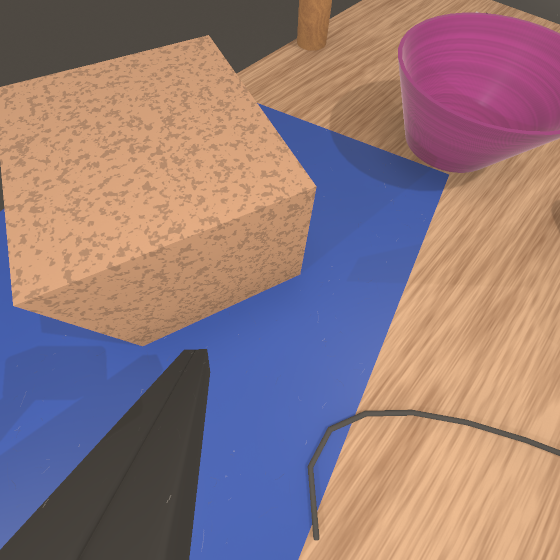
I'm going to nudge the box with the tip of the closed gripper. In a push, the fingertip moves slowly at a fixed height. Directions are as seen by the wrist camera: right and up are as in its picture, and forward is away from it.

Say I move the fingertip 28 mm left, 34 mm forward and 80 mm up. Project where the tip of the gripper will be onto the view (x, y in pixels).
[168, 200]

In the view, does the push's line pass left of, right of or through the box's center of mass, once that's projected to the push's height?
Through it

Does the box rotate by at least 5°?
No.
